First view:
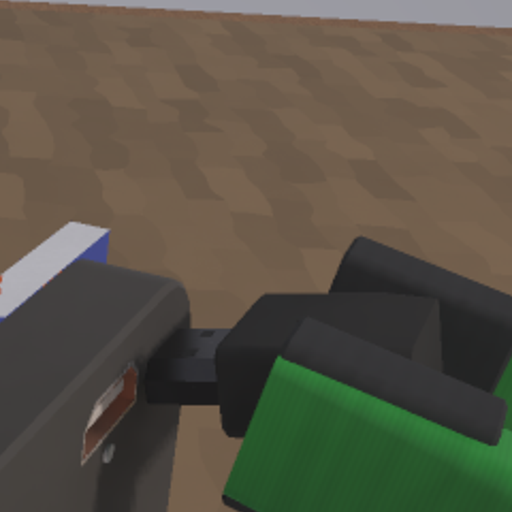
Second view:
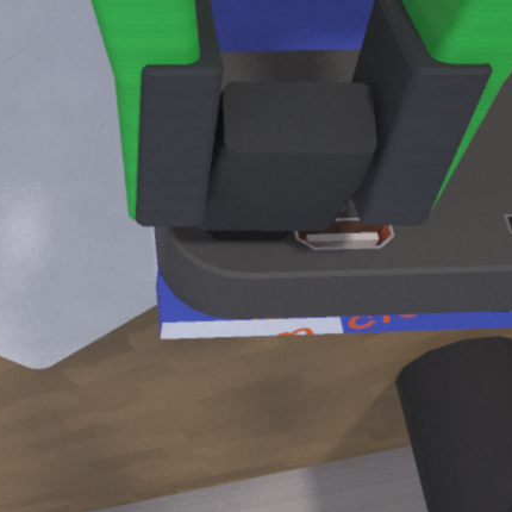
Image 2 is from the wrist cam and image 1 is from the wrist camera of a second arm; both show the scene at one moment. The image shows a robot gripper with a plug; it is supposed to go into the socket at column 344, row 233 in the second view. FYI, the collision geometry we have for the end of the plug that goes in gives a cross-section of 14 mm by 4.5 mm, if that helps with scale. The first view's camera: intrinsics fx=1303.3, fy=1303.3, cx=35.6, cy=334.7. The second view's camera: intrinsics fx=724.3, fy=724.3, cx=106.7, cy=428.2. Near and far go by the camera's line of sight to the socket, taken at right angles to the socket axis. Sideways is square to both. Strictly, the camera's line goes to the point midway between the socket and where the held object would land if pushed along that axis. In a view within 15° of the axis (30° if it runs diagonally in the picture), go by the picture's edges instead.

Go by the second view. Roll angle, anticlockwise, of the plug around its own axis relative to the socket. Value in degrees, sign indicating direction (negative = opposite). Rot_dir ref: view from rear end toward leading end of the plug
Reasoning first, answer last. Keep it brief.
Across its leading end, its midline runs from (203, 227) to (292, 227)
Matched to the socket, that would run from (203, 228) to (292, 226)
So it's rolled about 2° clockwise
So: -2
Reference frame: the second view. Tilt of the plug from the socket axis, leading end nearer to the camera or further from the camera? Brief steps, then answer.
If it were straight, the plug would be seen about 41° from end-on
It's seen about 28° from end-on
Its rear end leans 41 - 28 = 13° nearer to the camera, so its leading end points further from the camera
So: Further
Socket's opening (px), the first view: (111, 407)
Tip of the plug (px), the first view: (164, 361)
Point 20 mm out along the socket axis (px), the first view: (304, 458)
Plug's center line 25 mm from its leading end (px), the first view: (392, 364)
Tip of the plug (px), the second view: (247, 227)
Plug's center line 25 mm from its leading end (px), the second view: (291, 134)
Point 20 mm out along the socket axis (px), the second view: (391, 133)
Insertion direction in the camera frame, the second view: [-0.01, 0.42, 0.91]
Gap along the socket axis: 0.7 mm
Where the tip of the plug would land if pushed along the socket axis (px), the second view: (246, 230)
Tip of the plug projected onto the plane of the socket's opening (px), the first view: (159, 360)
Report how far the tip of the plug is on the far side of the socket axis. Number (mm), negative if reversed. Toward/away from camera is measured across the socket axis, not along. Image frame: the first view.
14.0
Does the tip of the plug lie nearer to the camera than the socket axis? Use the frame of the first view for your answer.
No
